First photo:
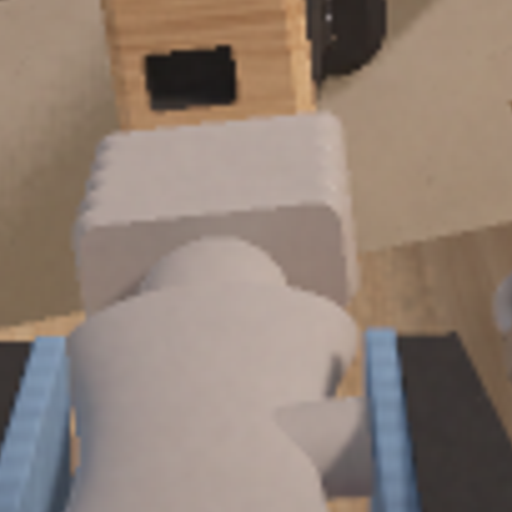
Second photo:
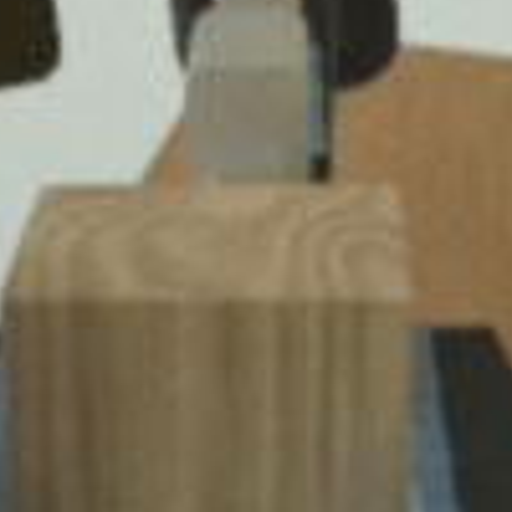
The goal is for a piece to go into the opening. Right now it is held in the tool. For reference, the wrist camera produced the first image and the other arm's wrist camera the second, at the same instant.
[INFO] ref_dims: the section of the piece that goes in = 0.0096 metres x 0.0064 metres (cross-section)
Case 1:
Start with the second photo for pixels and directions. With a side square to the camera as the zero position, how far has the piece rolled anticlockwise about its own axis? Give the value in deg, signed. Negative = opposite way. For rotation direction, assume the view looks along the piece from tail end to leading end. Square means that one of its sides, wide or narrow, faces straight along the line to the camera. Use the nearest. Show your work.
Across its leading end, its midline runs from (212, 221) to (281, 220)
Square to the camera, that would run from (212, 219) to (281, 222)
So it's rolled about 3° clockwise
Answer: -3

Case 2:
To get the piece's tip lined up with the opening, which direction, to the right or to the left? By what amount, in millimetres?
0.4 mm left

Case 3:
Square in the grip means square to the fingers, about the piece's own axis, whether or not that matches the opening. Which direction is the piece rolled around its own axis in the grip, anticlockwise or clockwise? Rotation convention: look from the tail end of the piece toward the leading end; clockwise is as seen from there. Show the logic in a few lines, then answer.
Across its leading end, its midline runs from (212, 221) to (281, 220)
Square in the fingers, that would run from (212, 224) to (281, 217)
So it's rolled about 5° anticlockwise
Answer: Anticlockwise

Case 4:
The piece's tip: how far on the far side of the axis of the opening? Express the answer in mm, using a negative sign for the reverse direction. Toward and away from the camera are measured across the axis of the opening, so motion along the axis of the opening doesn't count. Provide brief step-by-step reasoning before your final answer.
The second photo: leading end at (246, 220), opening at (235, 288)
The first photo: leading end at (225, 150), opening at (191, 79)
Let g be the gap along the axis, d the offset away from the second photo's camera, and s the offset to the right in the second photo
s ≈ 0.4 mm
In the second photo it looks 5.6 mm out along the axis: 0.53 g - 0.85 d = 5.6
In the first photo it looks 4.5 mm across the axis (right is positive): 0.94 d + 0.35 s = 4.5
Solving: g = 18.0 mm, d = 4.6 mm
Answer: 4.6
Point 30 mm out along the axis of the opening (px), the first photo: (170, 216)
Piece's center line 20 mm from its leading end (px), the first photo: (216, 256)
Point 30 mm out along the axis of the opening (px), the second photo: (251, 111)
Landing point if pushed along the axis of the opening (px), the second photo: (236, 346)
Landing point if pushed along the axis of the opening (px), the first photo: (232, 74)
